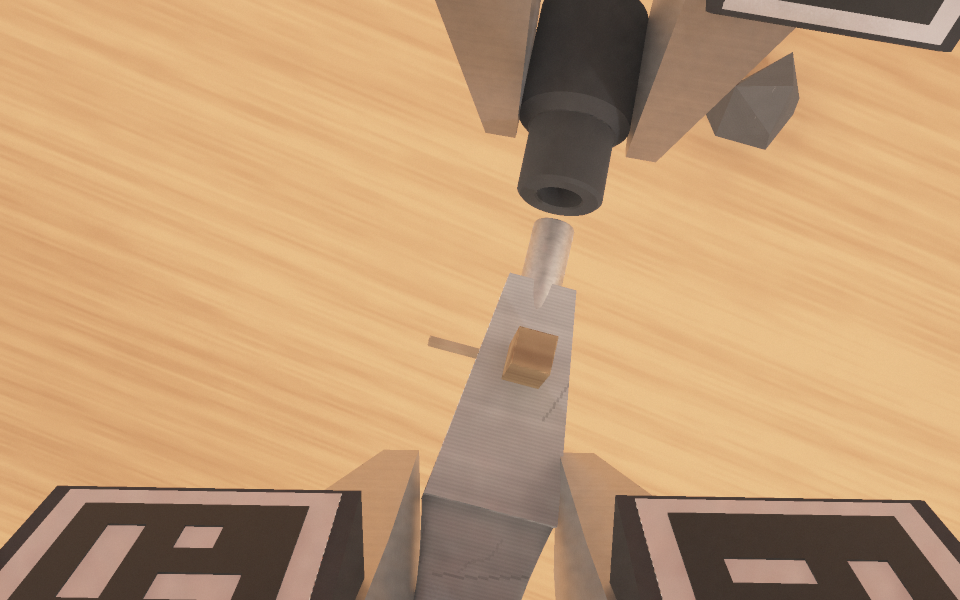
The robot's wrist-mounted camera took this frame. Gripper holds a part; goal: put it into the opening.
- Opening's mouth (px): (558, 198)
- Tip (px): (554, 226)
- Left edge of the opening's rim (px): (536, 194)
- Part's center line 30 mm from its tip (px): (485, 517)
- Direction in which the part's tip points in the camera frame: [0.24, -0.92, 0.31]
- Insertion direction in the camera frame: [0.20, -0.93, 0.31]
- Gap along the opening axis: 3.3 mm
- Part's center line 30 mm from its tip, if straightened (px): (497, 519)
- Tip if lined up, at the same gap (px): (553, 227)
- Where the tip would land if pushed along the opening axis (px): (559, 198)

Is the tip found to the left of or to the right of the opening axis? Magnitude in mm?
Right, 0.1 mm

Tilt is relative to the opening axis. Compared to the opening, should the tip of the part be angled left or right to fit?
Left.

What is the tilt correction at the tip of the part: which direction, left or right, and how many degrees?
Left, 2°

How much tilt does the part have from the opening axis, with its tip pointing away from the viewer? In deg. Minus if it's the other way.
0

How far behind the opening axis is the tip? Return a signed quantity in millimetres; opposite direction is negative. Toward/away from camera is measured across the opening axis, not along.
-0.1
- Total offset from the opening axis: 0.2 mm
